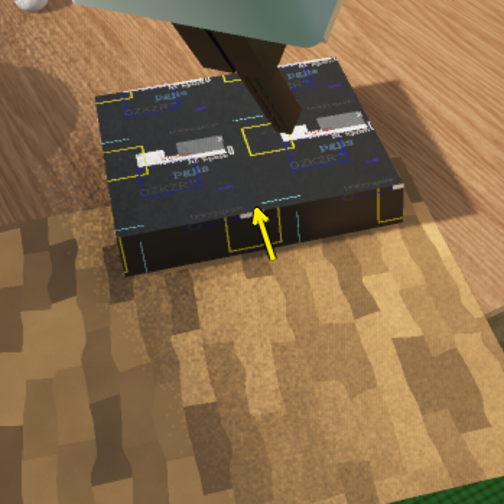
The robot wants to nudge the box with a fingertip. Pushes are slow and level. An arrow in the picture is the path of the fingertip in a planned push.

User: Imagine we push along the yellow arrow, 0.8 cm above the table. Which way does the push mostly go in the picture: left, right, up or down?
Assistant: up

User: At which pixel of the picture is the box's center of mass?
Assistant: (240, 156)

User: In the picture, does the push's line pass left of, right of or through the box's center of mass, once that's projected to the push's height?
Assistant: Through it

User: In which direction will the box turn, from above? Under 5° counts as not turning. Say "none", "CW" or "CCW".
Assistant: none
